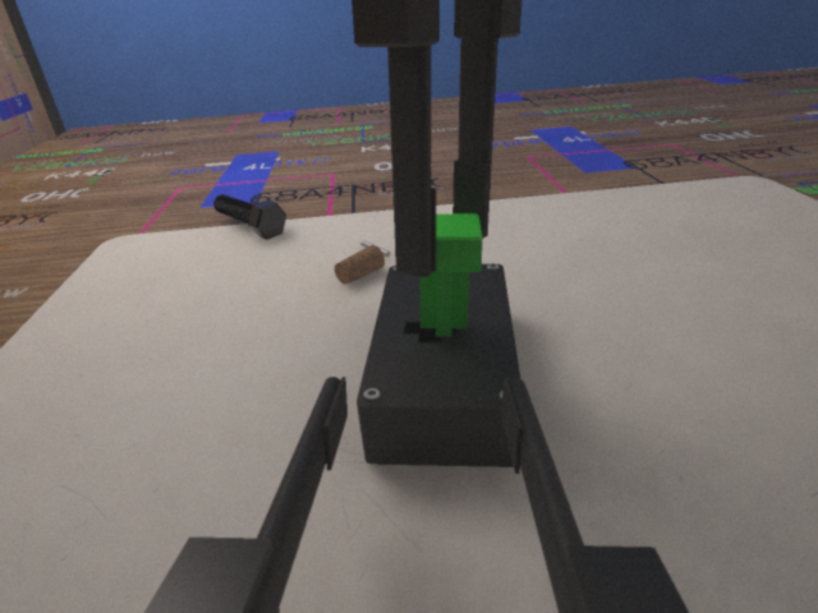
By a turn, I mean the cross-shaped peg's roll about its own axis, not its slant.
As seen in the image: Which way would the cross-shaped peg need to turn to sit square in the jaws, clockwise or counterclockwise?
Clockwise
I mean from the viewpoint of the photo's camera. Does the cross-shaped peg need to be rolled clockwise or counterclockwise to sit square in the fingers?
Clockwise
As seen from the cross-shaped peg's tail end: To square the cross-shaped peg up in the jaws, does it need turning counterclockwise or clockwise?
Clockwise
